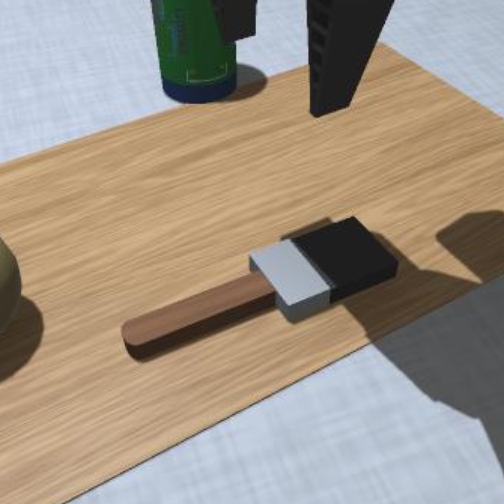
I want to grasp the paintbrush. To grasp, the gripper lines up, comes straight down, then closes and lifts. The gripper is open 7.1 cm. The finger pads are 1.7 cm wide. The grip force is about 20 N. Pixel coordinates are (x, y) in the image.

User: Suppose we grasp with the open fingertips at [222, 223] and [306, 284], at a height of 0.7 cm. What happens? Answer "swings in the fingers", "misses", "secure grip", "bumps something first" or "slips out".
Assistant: bumps something first
